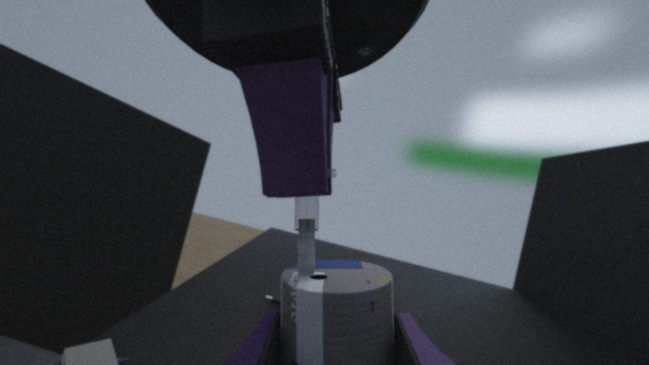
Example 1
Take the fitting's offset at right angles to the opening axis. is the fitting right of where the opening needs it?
no
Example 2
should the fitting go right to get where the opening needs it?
yes
